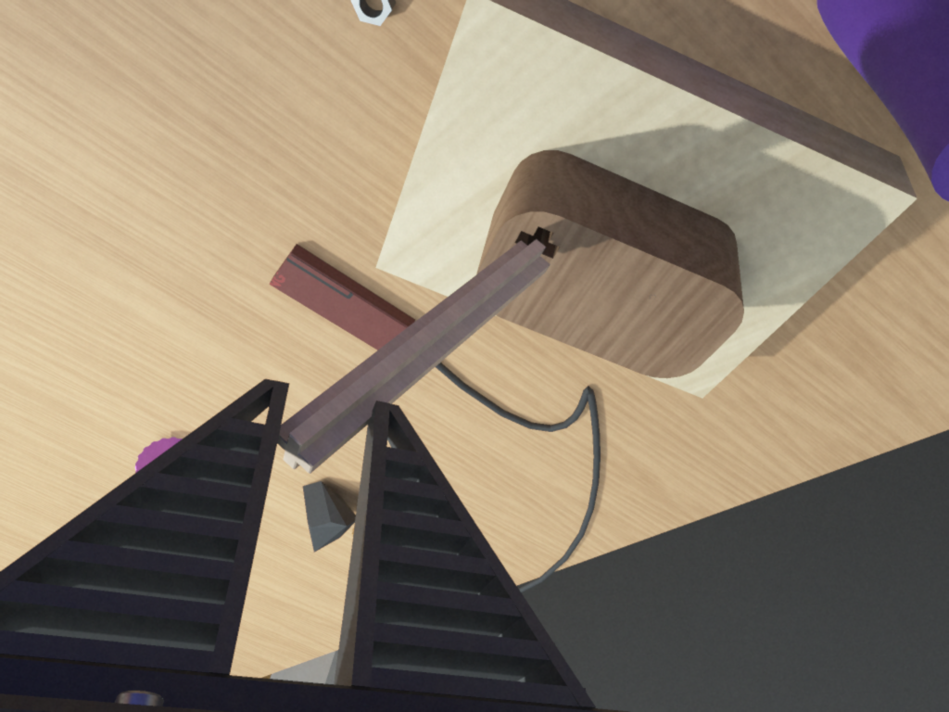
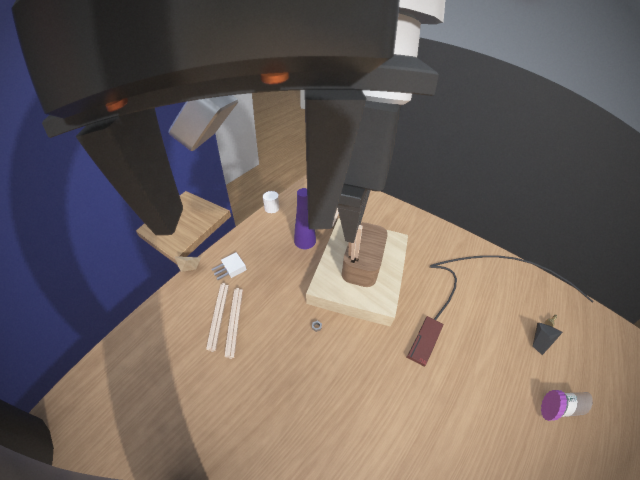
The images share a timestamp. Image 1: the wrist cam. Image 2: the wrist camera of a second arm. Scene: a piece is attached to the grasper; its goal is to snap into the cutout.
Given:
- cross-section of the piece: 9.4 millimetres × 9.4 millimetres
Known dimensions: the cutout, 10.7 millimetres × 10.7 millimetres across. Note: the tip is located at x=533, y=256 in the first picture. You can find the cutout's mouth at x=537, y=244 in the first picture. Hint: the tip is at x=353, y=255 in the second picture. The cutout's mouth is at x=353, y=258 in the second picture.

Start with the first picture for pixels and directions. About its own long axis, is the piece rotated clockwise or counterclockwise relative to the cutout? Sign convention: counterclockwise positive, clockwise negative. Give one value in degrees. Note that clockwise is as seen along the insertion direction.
0
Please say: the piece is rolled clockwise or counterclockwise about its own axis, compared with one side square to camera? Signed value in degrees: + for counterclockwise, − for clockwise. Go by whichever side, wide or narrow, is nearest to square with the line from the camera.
+16
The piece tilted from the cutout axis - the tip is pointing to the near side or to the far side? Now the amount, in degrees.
far side, 5 deg
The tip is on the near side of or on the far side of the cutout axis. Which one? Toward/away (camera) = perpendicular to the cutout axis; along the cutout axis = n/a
near side
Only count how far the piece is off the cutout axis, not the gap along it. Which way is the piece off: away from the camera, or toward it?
toward
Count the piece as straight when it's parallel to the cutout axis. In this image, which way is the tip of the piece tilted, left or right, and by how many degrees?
Right, 25 degrees
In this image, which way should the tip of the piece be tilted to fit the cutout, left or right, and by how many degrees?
Left, 25 degrees
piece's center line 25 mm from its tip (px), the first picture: x=475, y=303
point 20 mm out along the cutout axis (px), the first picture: x=526, y=298
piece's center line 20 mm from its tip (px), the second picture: x=354, y=249
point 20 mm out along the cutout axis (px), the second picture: x=355, y=245
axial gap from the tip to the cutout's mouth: 5.5 mm
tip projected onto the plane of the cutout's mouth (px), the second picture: x=352, y=259
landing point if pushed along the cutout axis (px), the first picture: x=536, y=242
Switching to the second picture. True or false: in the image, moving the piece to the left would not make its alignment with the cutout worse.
False
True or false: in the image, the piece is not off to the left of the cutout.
False
